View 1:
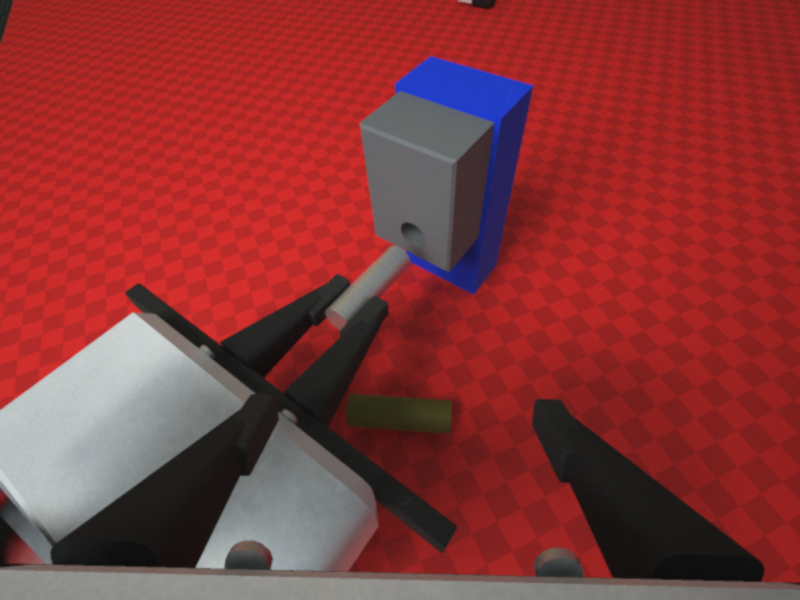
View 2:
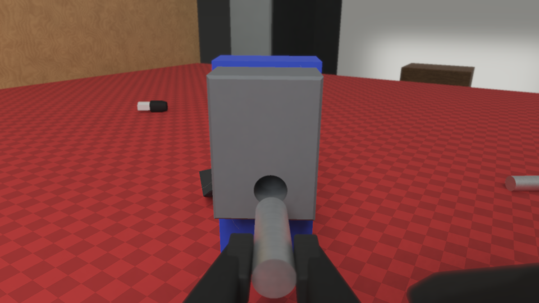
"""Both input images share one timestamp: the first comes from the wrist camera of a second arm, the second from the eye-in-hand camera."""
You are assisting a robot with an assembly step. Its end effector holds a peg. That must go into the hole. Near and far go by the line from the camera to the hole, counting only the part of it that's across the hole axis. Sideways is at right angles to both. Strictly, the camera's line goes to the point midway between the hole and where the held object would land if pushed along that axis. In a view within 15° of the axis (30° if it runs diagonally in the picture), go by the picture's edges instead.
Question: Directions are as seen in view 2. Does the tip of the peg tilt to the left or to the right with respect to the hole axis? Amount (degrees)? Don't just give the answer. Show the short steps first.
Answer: Tip at [271, 211]
30 mm back along its center line: [273, 261]
If it were straight, that would be at [269, 270]
The difference has a component of 3.5 px to the right
At about 3.92 px/mm, that's 3.5 / 3.92 = 0.9 mm
Its tail end leans asin(0.9 / 30) = 2° that way, so its tip points to the left
=> 2° left
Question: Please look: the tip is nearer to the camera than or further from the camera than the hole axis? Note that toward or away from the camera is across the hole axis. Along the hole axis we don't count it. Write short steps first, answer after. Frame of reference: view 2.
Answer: View 2: tip at [271, 211], hole at [270, 190]
View 1: tip at [398, 256], hole at [413, 235]
Let g be the gap along the axis, d the offset away from view 2's camera, and s the offset to the right in view 2
s ≈ 0.5 mm
In view 2 it looks 7.1 mm out along the axis: 0.45 g + 0.9 d = 7.1
In view 1 it looks 9.9 mm out along the axis: 0.83 g + 0.49 d - 0.27 s = 9.9
Solving: g = 10.5 mm, d = 2.6 mm
=> further
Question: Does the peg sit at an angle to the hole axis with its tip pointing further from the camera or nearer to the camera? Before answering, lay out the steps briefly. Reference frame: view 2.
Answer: If it were straight, the peg would be seen about 30° from end-on
It's seen about 25° from end-on
Its tail end leans 30 - 25 = 5° nearer to the camera, so its tip points further from the camera
=> further
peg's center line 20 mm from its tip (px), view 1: [367, 289]
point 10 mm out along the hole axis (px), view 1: [398, 251]
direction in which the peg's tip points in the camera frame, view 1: [0.56, -0.64, 0.52]
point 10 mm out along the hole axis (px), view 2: [270, 204]
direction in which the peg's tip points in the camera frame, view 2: [-0.01, -0.26, 0.97]
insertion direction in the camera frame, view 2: [0.02, -0.35, 0.94]
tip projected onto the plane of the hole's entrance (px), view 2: [271, 197]
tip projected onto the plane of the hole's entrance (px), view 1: [414, 240]
